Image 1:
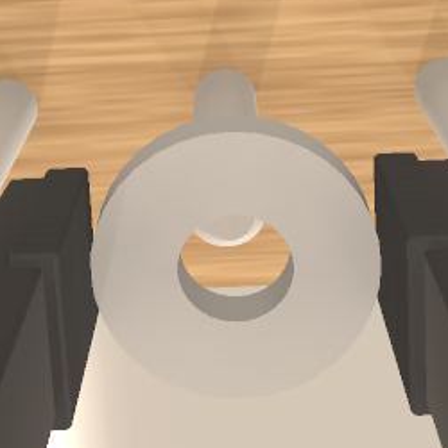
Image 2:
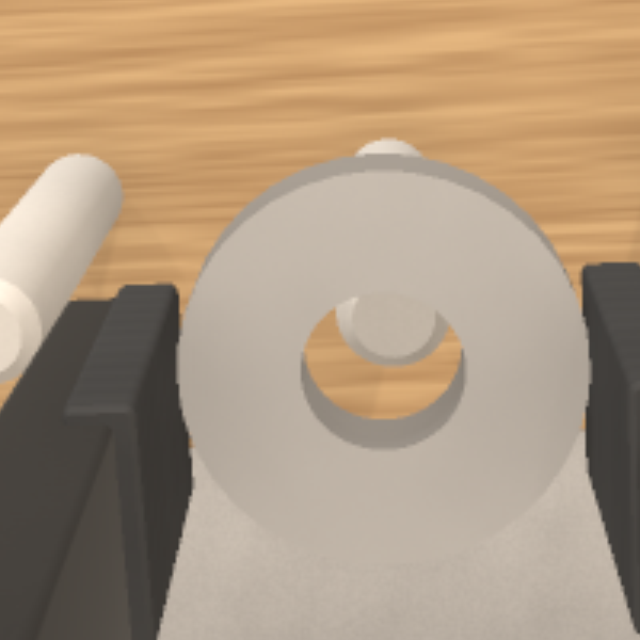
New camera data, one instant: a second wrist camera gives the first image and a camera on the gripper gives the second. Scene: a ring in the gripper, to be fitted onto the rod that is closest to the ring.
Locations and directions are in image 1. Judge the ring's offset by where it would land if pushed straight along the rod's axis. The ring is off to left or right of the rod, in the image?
Right
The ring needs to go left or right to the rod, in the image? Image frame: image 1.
Left
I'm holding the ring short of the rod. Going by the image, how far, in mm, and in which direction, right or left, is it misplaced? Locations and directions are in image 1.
1.3 mm, right
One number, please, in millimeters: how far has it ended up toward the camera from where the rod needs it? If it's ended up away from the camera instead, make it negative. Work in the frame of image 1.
-0.6 mm
